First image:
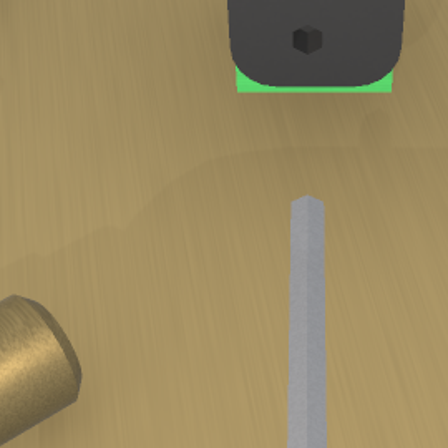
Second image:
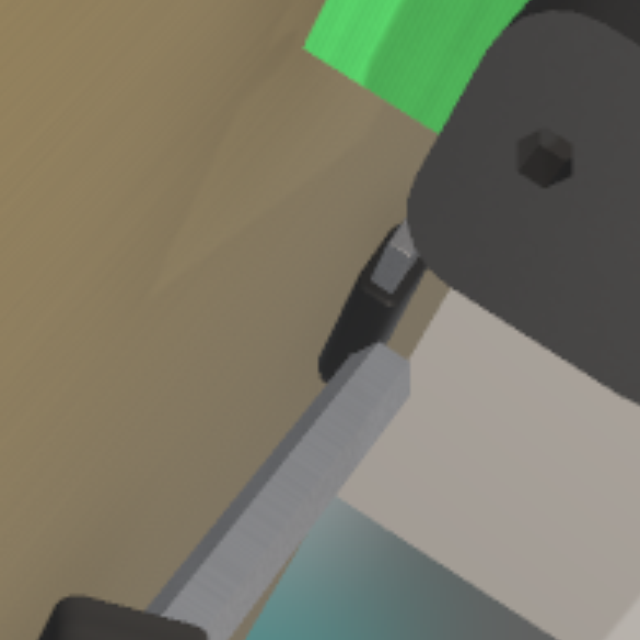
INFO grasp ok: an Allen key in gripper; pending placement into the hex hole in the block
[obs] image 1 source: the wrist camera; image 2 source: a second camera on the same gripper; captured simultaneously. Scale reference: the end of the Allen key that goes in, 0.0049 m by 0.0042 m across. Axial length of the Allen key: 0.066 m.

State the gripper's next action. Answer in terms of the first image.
It's lined up and straight, so push it straight in.
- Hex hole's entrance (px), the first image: [307, 39]
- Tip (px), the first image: [307, 207]
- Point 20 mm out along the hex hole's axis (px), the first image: [307, 122]
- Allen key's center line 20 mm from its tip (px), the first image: [307, 320]
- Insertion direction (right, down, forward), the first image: [0.00, -0.78, 0.62]
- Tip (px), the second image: [381, 372]
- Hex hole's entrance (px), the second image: [544, 158]
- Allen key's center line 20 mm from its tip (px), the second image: [270, 516]
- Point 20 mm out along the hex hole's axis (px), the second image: [465, 263]
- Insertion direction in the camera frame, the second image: [0.43, -0.57, 0.70]
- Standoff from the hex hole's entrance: 38.0 mm
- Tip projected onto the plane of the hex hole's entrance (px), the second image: [544, 157]
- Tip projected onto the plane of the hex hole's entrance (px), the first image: [307, 39]
